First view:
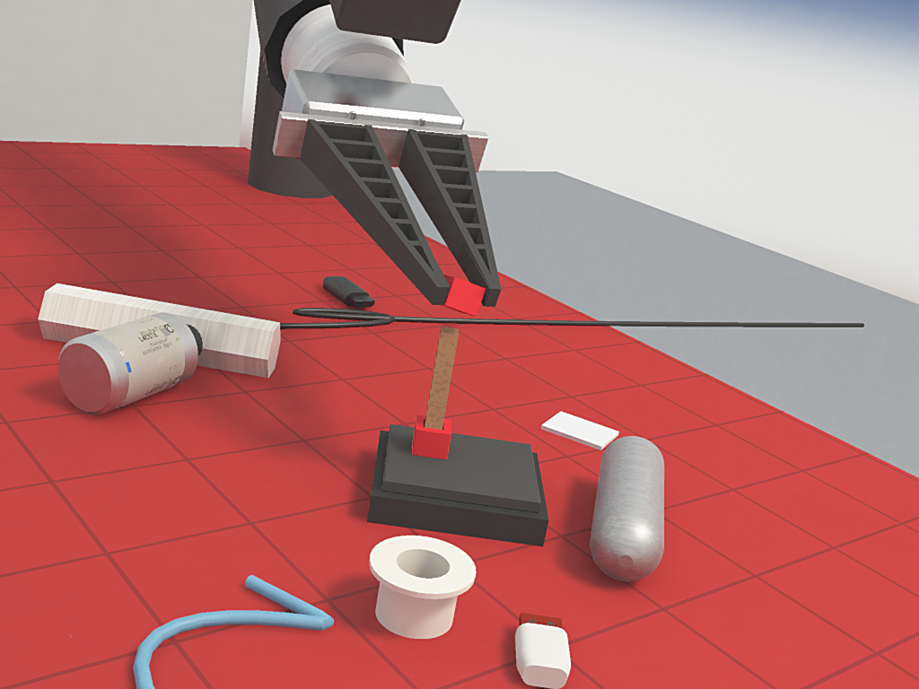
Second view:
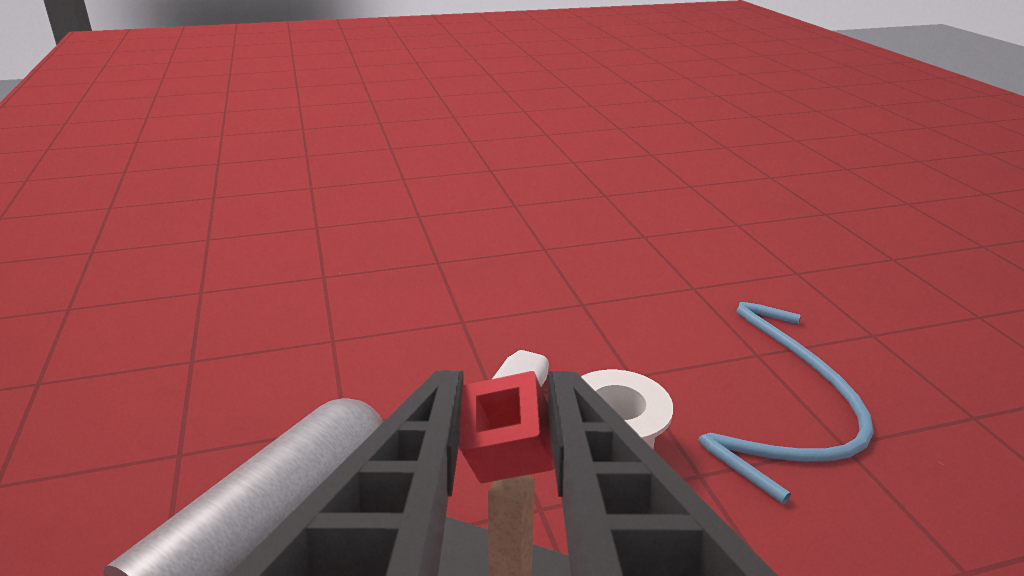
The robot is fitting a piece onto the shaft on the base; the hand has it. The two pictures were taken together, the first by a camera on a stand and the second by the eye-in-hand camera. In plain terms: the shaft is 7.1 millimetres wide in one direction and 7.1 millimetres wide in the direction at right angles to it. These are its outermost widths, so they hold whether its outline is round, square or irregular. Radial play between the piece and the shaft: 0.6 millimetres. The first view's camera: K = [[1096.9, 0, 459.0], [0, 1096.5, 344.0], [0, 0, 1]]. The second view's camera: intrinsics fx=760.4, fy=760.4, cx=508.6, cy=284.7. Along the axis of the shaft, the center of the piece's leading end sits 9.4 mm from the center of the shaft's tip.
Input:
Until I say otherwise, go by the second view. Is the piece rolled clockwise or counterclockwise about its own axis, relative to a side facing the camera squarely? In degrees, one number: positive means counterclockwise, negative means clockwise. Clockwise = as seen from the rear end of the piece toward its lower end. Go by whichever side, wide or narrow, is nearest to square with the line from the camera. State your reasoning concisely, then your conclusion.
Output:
Across its lower end, its midline runs from (479, 451) to (552, 437)
Square to the camera, that would run from (481, 462) to (549, 427)
So it's rolled about 20° clockwise
Final answer: -20
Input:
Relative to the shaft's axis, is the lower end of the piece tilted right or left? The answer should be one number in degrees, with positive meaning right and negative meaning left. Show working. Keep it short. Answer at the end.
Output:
Lower end at (515, 444)
10 mm back along its center line: (500, 414)
If it were straight, that would be at (516, 403)
The difference has a component of 15.4 px left
At about 5.46 px/mm, that's 15.4 / 5.46 = 2.8 mm
Its rear end leans asin(2.8 / 10) = 16° that way, so its lower end points right
Final answer: +16
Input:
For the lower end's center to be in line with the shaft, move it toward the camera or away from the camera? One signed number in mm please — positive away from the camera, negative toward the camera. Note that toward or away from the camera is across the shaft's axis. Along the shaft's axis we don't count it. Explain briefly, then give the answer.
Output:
The second view: lower end at (515, 444), shaft at (511, 484)
The first view: lower end at (452, 309), shaft at (449, 330)
Let g be the gap along the axis, d the offset away from the second view's camera, and s the offset to the right in the second view
s ≈ 0.6 mm
In the second view it looks 7.4 mm out along the axis: 0.71 g + 0.71 d = 7.4
In the first view it looks 8.5 mm out along the axis: 0.95 g - 0.29 d - 0.13 s = 8.5
Solving: g = 9.4 mm, d = 1.1 mm
Final answer: -1.1
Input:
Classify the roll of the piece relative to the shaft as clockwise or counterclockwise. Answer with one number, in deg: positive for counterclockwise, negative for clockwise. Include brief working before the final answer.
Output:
Across its lower end, its midline runs from (479, 451) to (552, 437)
Matched to the shaft, that would run from (481, 439) to (550, 449)
So it's rolled about 22° counterclockwise
Final answer: +22
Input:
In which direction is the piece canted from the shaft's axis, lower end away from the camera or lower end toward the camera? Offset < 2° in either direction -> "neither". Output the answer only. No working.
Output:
Away
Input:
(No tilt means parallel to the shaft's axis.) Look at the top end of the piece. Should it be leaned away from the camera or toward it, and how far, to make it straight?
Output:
Away from the camera, 14 degrees
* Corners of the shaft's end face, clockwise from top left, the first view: (440, 326), (458, 328), (458, 334), (440, 332)
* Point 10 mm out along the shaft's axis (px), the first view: (453, 306)
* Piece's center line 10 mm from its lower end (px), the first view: (461, 285)
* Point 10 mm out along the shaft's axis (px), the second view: (512, 446)
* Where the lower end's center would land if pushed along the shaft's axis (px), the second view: (514, 480)
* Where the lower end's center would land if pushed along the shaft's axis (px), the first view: (449, 331)
